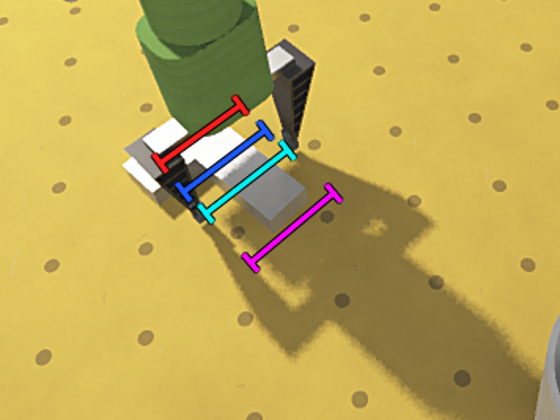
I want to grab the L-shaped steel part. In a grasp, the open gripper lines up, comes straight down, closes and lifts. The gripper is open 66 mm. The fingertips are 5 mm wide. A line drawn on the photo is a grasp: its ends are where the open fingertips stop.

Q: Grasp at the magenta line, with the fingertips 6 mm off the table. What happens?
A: The fingers miss it, and close on air.
